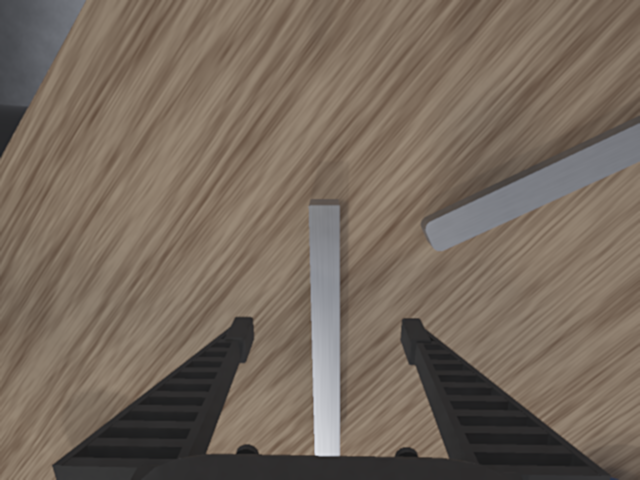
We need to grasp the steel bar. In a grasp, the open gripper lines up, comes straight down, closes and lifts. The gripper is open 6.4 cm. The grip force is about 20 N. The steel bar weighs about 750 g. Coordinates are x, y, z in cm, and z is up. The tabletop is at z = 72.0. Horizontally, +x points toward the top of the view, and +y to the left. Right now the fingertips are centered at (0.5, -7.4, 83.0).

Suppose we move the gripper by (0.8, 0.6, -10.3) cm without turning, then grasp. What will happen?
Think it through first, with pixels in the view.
Open fingertips: (274, 240) and (364, 240)
Their height above the table: 0.7 cm
Way in: clear.
The fingers overlap it by 1.6 cm from their tips.
Width at the pads: 2.0 cm
Once gripped, the pads press on it head-on.
Weight: about 750 g
Center of mass: (326, 337), 7.6 cm horizontally from the middle of where it's gripped
That's more twist than the pads can resist.
Answer: It swings in the fingers, since they grip too far from its center of mass.

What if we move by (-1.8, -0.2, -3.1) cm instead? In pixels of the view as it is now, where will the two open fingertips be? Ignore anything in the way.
(270, 326) and (390, 328)

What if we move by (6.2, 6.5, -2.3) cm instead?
(114, 178) and (255, 178)

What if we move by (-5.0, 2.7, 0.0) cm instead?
(205, 417) and (337, 419)
